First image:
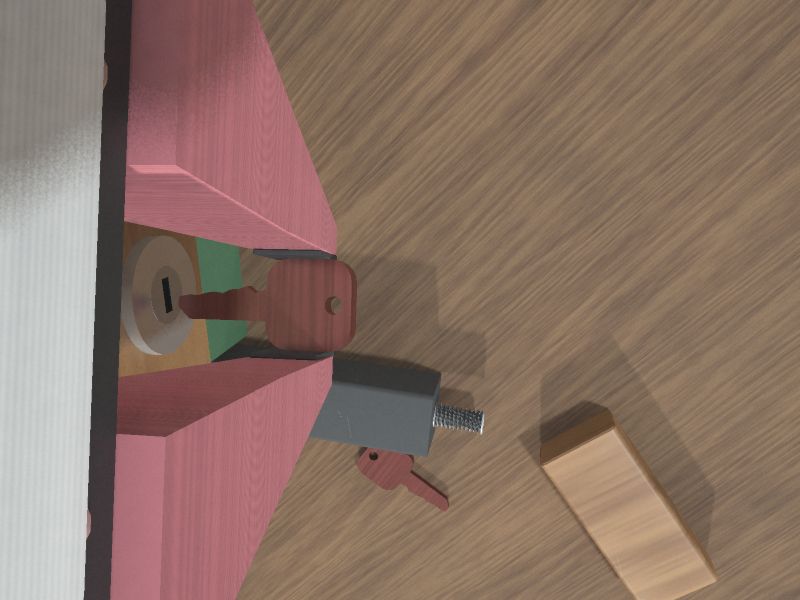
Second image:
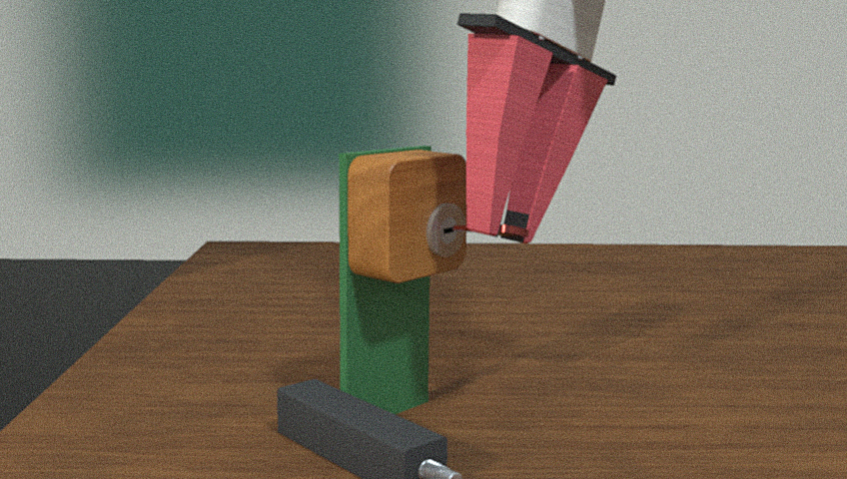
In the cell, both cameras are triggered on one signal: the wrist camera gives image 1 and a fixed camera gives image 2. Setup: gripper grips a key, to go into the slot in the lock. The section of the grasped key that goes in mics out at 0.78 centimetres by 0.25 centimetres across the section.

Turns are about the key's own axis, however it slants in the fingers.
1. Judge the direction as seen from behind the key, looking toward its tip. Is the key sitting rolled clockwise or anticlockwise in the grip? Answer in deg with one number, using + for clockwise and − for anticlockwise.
0
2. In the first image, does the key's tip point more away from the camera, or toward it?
Away
